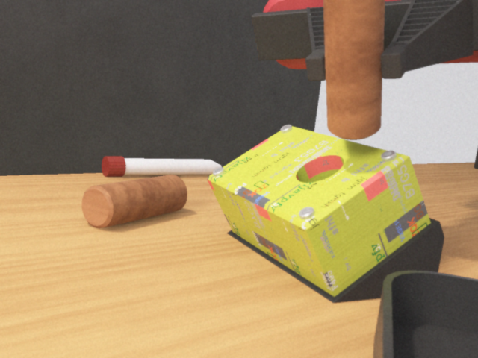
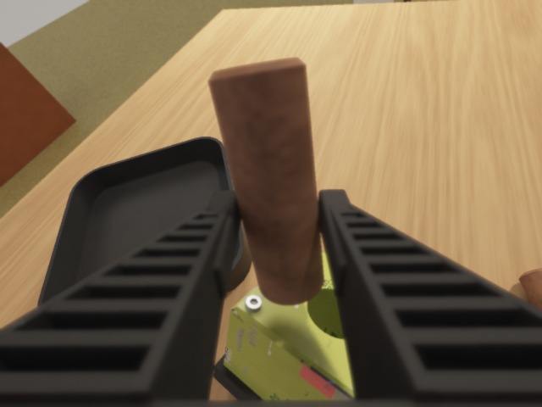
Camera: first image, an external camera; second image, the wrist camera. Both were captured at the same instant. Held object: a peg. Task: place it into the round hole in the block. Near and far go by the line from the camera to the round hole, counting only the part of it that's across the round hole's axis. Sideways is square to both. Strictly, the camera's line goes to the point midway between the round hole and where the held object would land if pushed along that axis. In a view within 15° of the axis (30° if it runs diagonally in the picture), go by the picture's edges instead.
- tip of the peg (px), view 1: (353, 128)
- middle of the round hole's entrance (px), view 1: (319, 168)
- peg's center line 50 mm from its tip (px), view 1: (353, 7)
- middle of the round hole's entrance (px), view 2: (335, 311)
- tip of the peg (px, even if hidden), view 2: (291, 281)
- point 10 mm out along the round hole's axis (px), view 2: (343, 292)
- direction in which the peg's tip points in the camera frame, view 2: [0.15, 0.88, 0.45]
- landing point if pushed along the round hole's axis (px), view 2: (283, 312)
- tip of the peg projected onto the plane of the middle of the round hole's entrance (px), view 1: (364, 159)

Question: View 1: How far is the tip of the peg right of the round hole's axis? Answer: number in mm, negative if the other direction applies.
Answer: +18.9

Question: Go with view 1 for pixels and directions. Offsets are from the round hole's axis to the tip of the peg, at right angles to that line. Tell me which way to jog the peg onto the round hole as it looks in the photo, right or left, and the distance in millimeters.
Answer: Left, 18.9 millimeters

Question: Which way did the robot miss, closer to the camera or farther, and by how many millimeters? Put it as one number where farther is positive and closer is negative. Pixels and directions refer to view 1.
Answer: -6.3 mm

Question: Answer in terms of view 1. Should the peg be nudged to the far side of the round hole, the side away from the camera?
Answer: Yes

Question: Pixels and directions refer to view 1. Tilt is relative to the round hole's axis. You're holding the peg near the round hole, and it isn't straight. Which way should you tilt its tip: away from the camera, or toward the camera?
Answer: toward

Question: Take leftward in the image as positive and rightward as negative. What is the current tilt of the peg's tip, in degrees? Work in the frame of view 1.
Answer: 16°

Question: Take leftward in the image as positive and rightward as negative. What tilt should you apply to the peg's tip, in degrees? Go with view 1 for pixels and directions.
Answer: -16°
